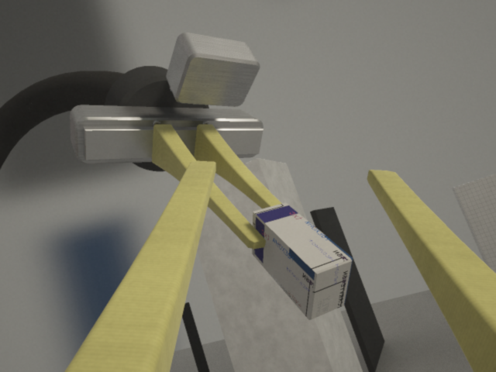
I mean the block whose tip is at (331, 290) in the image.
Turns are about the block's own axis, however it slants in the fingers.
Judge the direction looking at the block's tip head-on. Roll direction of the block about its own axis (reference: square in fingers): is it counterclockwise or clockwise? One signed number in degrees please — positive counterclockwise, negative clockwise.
9
